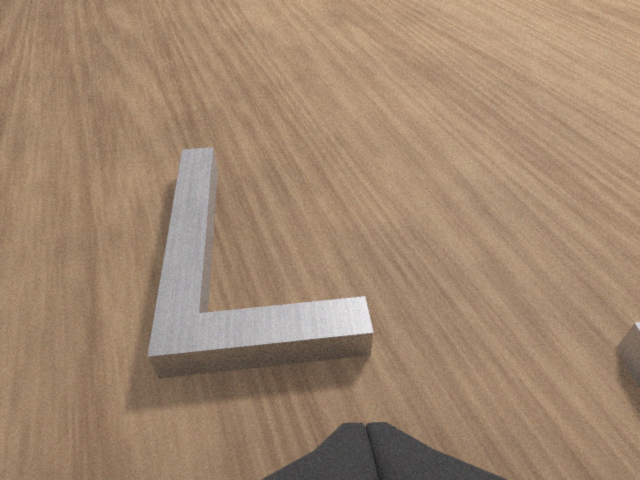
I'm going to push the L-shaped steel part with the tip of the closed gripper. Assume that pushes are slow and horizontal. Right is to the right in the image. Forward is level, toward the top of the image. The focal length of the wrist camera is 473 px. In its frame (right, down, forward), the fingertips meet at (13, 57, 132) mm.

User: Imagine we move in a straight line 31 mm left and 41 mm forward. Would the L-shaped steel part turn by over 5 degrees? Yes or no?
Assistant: No

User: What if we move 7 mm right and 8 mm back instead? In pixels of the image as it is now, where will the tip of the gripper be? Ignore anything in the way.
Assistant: (393, 475)
